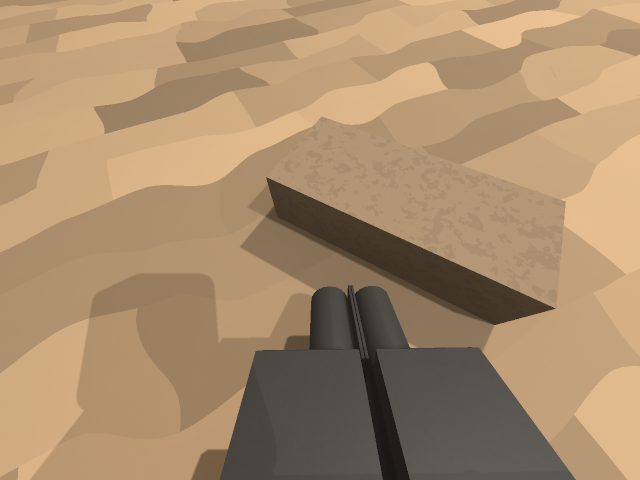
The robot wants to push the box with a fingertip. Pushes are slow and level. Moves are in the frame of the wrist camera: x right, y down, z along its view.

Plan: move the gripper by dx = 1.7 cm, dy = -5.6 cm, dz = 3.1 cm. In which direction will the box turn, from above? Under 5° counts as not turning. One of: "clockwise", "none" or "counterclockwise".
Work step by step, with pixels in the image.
The push goes from (349, 309) to (375, 176).
In the image, it goes mostly up.
The center of mass is at (399, 210).
The push's line passes left of the center of mass.
Pushing up, left of the center of mass, turns it clockwise.
Answer: clockwise
